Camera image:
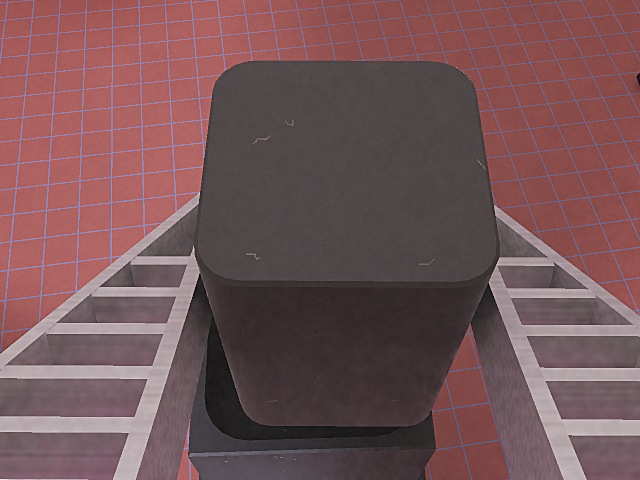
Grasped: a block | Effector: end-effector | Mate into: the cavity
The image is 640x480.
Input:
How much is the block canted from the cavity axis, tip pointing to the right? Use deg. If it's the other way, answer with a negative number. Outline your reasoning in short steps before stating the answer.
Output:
Tip at (336, 335)
30 mm back along its center line: (342, 219)
If it were straight, that would be at (344, 222)
The difference has a component of 2.4 px to the left
At about 9.47 px/mm, that's 2.4 / 9.47 = 0.3 mm
Its upper end leans asin(0.3 / 30) = 1° that way, so its tip points to the right
=> 1
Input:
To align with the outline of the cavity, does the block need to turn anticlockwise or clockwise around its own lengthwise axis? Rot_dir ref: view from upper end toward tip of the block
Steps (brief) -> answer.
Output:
Across its tip, its midline runs from (244, 334) to (428, 335)
Matched to the cavity, that would run from (244, 338) to (428, 332)
So it's rolled about 2° clockwise
=> anticlockwise
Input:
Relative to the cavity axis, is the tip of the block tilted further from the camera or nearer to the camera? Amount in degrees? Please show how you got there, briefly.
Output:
If it were straight, the block would be seen about 23° from end-on
It's seen about 24° from end-on
Its upper end leans 24 - 23 = 1° further from the camera, so its tip points nearer to the camera
=> nearer, 1°
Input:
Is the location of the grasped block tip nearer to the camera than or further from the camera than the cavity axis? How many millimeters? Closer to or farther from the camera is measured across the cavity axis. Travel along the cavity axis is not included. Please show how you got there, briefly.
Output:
Tip at (336, 335), cavity at (309, 336)
Gap along the axis ≈ 6.7 mm
Pushed straight in, it lands at (335, 352)
Its miss has a component of 15.7 px nearer to the camera
Scale that way ≈ 6.12 px/mm
Offset = 15.7 / 6.12 = 2.6 mm
=> nearer, 2.6 mm
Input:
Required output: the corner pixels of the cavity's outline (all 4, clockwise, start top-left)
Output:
(212, 251), (400, 246), (421, 434), (202, 441)
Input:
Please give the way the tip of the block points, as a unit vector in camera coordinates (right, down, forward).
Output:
[0.00, 0.53, 0.85]
